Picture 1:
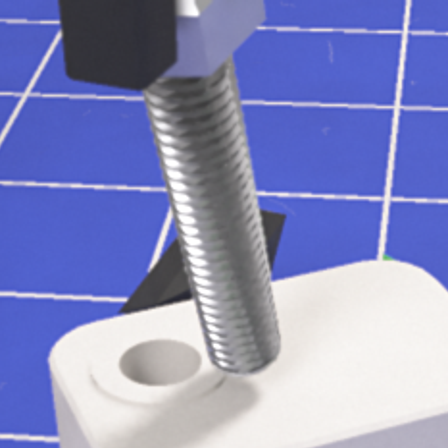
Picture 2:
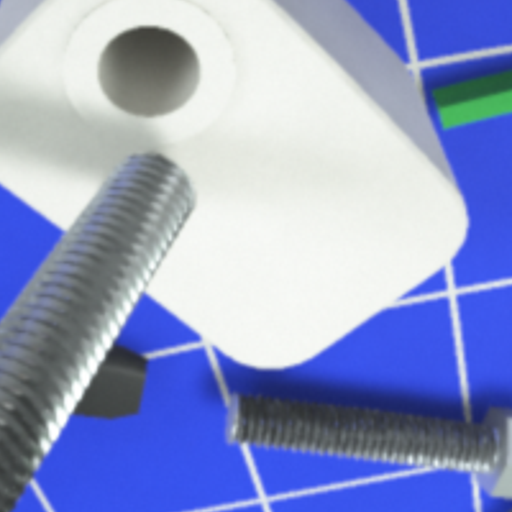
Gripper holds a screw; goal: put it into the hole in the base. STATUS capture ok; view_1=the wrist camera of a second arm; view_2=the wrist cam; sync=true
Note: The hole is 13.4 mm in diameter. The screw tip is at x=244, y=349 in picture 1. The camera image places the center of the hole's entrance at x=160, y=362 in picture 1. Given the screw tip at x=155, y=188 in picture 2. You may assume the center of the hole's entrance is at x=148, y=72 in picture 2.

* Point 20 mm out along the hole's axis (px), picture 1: x=152, y=251
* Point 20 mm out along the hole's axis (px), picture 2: x=143, y=145
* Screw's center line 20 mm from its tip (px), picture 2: x=96, y=273
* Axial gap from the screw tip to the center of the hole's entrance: 5.6 mm
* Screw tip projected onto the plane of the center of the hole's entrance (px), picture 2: x=156, y=167
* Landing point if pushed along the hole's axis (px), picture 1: x=245, y=379
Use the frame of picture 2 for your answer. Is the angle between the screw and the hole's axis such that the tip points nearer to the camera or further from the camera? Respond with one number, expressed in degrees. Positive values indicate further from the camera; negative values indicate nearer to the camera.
-2
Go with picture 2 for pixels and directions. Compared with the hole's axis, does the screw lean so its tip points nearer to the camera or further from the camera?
Nearer
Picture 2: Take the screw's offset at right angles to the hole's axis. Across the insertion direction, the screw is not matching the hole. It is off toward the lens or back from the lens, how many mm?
Back from the lens, 14.4 mm.
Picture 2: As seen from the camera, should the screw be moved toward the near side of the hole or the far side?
near
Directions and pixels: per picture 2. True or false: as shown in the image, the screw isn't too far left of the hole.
True
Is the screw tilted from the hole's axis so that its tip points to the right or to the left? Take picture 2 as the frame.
Right
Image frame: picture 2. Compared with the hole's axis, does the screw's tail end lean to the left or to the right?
Left
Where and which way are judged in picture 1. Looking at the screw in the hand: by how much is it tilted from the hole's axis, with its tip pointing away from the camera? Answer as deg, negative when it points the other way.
17
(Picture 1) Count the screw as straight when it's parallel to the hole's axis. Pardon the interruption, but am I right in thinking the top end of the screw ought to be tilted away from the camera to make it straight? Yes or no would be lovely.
Yes
